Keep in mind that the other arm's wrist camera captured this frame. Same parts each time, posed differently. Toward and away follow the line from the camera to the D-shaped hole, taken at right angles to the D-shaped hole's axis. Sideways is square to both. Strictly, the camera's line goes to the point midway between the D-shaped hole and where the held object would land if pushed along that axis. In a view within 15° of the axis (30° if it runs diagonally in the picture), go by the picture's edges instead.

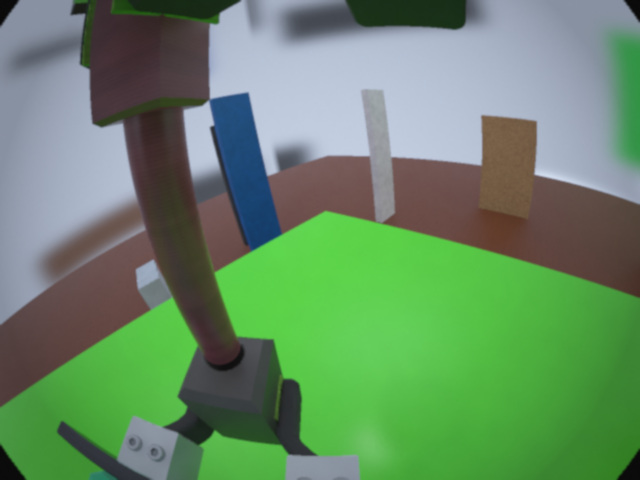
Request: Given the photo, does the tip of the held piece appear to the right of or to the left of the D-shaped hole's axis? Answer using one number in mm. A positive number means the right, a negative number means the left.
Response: -0.1
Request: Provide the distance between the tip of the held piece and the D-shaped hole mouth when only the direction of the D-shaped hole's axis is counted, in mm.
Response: 2.2 mm

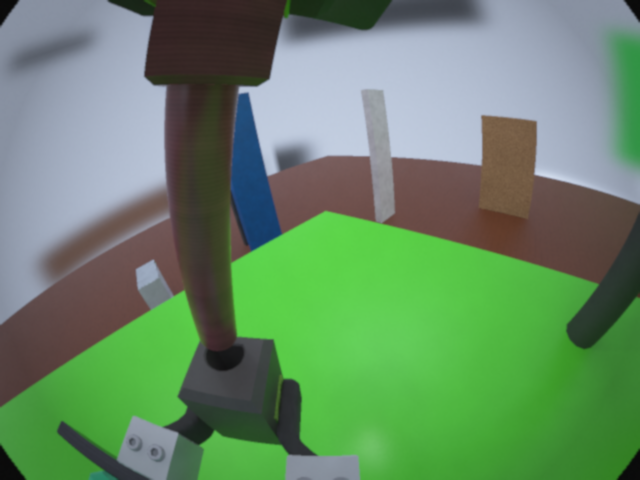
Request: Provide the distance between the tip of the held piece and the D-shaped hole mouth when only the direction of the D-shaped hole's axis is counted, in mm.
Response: 5.5 mm

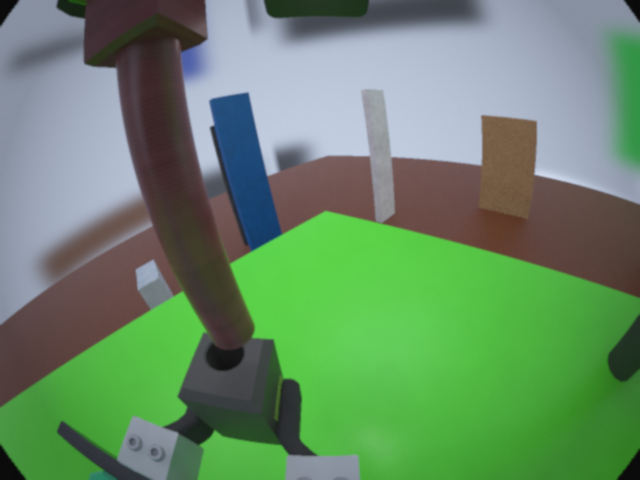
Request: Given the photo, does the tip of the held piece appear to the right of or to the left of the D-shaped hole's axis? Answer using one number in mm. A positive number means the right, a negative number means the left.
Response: 4.0
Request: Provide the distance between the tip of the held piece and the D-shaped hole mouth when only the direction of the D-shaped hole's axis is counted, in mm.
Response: 11.9 mm

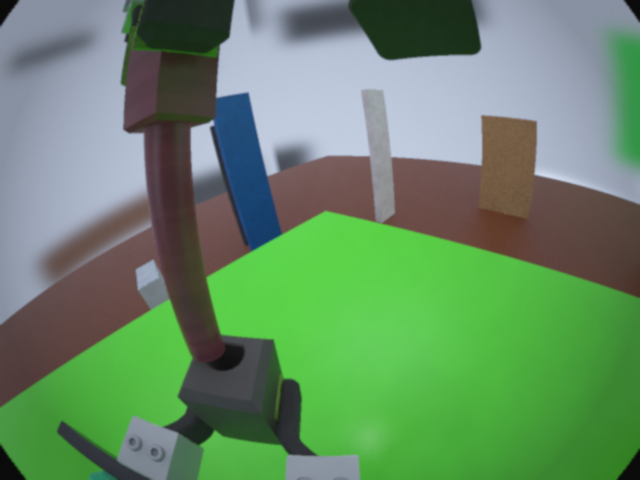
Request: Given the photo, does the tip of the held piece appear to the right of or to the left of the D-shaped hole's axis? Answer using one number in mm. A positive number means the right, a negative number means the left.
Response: -3.4
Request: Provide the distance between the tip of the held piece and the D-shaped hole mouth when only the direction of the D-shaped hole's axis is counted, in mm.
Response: 0.8 mm

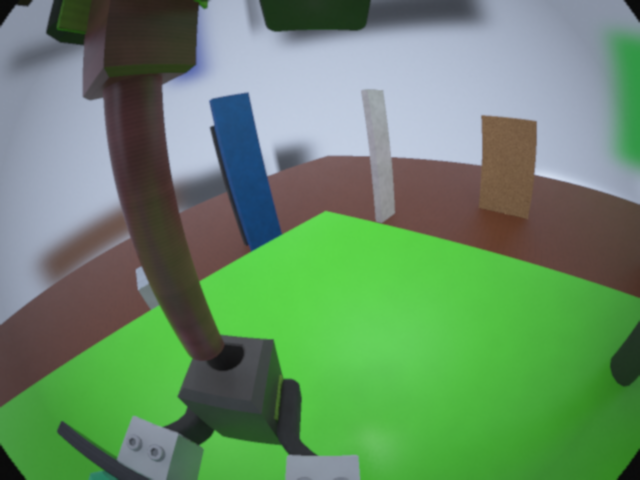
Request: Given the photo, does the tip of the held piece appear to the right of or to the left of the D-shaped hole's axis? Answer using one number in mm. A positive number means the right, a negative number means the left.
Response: -3.2
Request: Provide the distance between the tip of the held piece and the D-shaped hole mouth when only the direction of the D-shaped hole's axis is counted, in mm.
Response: 7.1 mm

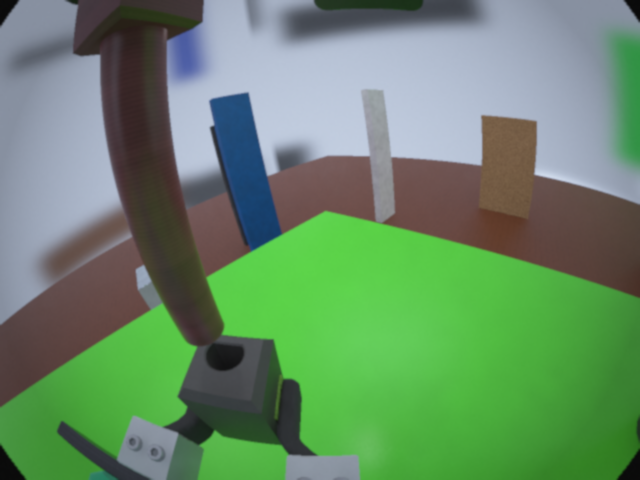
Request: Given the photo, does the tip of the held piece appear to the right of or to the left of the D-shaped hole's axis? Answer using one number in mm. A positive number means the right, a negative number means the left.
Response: -1.9
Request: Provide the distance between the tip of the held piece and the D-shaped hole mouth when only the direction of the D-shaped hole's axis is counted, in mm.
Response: 13.3 mm

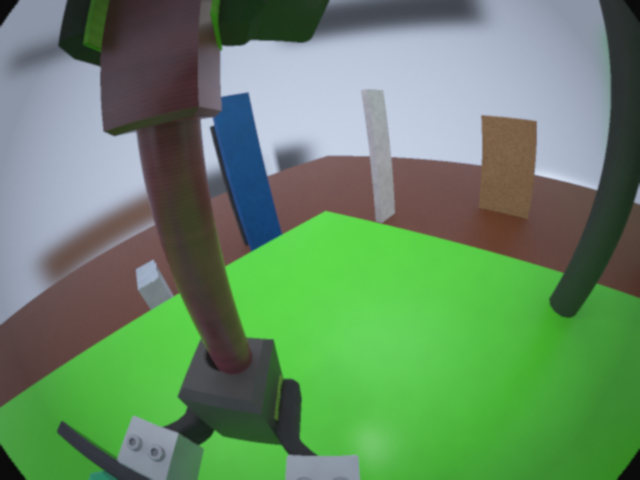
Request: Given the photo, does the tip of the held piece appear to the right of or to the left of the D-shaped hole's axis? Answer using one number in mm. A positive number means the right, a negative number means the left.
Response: 1.7
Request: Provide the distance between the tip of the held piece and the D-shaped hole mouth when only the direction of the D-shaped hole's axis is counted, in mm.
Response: 0.2 mm

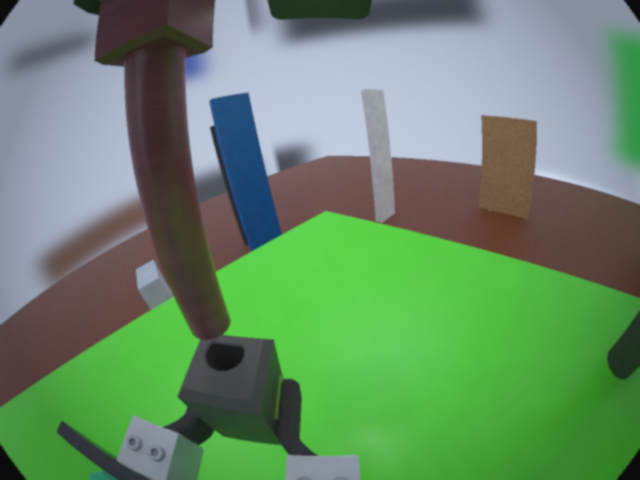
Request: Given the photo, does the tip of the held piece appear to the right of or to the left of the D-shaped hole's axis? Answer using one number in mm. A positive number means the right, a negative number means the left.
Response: 0.0
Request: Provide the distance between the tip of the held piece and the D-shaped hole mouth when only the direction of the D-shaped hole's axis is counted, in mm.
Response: 11.4 mm
